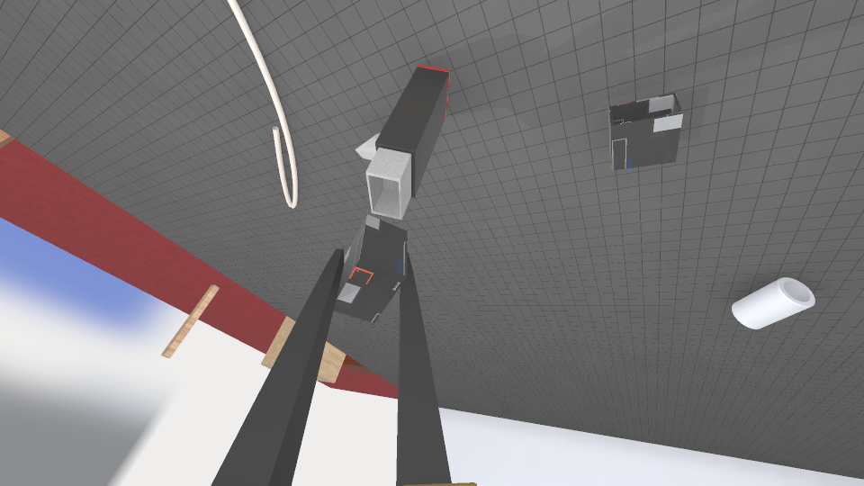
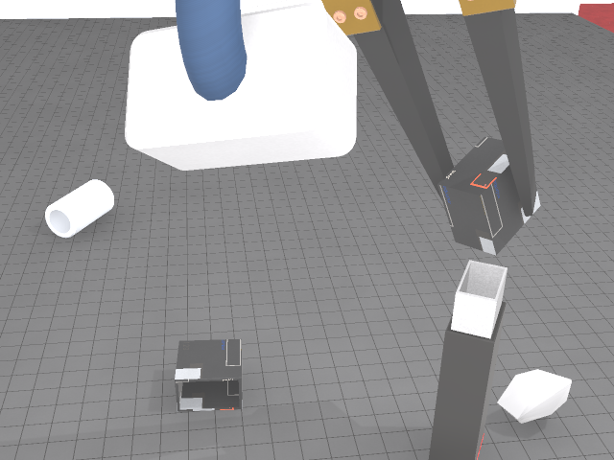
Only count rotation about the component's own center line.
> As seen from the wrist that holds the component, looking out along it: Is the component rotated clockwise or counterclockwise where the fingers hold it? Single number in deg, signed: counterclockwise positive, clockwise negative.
-24
